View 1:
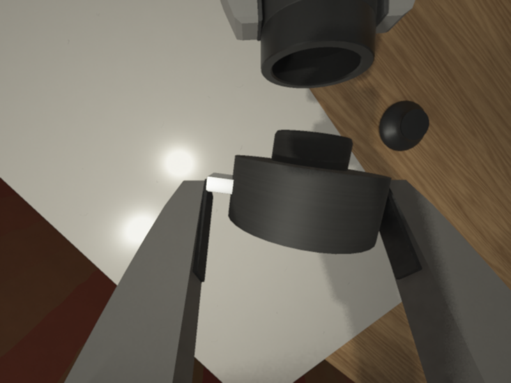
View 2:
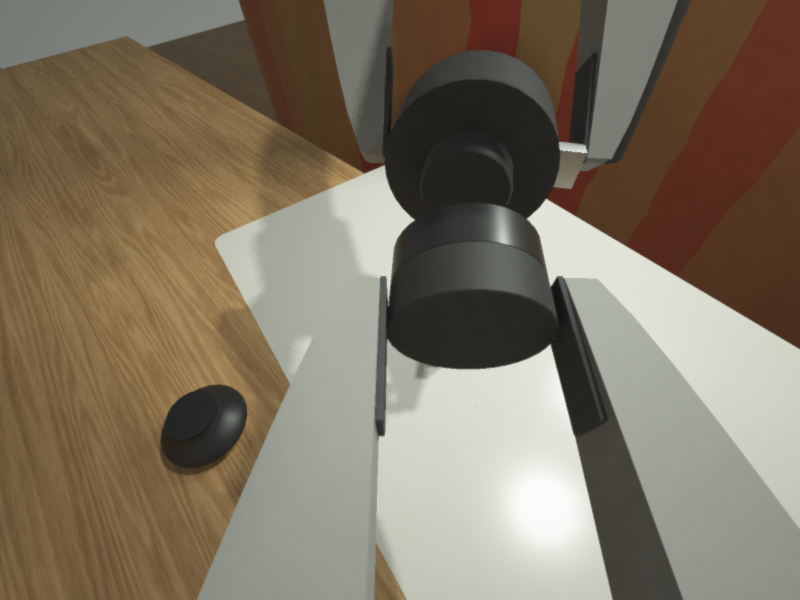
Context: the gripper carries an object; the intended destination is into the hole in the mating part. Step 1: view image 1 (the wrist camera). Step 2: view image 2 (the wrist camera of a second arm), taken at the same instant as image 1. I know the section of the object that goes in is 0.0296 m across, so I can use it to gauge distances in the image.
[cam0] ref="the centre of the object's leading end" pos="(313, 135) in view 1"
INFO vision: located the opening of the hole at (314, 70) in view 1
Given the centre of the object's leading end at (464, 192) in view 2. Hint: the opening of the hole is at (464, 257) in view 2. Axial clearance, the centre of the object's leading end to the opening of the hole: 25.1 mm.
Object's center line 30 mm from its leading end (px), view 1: (300, 210)
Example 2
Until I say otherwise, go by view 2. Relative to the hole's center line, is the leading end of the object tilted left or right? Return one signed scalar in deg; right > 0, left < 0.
-7
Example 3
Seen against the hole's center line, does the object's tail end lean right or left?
Right
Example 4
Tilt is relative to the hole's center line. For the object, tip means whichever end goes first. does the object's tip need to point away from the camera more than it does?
yes
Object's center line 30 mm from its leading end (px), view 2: (471, 145)
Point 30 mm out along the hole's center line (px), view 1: (312, 148)
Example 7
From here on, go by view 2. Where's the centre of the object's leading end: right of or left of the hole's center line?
Right
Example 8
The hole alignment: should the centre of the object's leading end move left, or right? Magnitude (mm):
Left, 1 mm
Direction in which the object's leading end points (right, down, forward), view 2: [-0.19, 0.77, -0.61]
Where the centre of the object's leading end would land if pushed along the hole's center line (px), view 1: (314, 67)
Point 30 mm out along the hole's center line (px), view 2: (461, 188)
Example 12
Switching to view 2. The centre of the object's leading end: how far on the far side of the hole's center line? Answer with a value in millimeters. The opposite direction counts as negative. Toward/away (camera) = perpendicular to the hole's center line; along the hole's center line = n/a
-2
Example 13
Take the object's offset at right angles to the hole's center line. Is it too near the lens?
Yes
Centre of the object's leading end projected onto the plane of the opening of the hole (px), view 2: (468, 252)
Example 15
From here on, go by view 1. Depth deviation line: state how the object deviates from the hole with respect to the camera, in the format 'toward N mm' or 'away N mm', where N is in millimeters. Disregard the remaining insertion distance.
toward 2 mm
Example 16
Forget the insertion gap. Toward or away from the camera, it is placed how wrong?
Too much toward the camera
